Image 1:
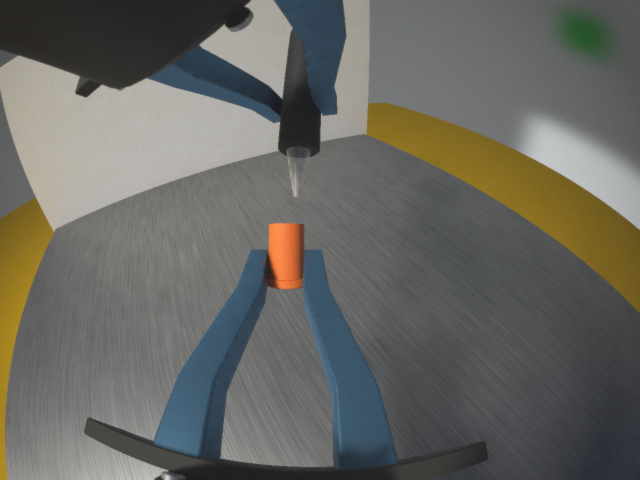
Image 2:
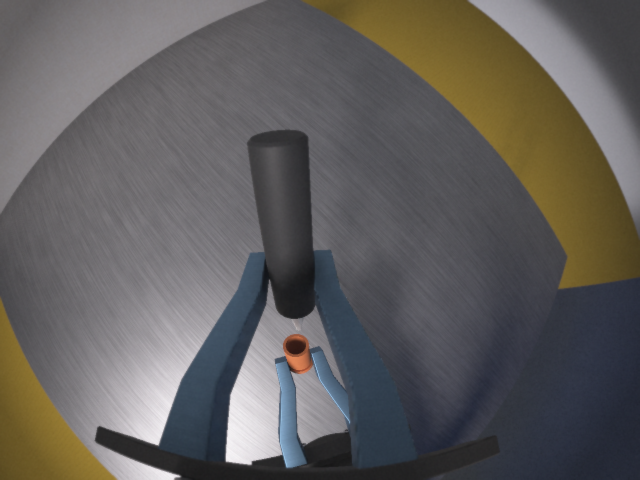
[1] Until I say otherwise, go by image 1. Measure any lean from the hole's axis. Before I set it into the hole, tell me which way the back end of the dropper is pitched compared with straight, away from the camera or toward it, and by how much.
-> Away from the camera by 5°
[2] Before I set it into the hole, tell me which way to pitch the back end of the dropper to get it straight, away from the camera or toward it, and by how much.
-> Toward the camera by 5°
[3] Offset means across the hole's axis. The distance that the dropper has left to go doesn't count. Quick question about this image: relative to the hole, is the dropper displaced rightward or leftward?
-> It's displaced rightward.
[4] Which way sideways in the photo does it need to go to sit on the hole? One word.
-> left
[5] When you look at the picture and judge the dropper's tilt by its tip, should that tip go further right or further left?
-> The tip should go further right.
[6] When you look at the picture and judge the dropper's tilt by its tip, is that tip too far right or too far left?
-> The tip is too far left.
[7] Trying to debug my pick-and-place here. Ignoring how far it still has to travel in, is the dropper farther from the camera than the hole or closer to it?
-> Farther
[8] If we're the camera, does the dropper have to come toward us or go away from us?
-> toward us
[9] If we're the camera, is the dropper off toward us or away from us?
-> away from us
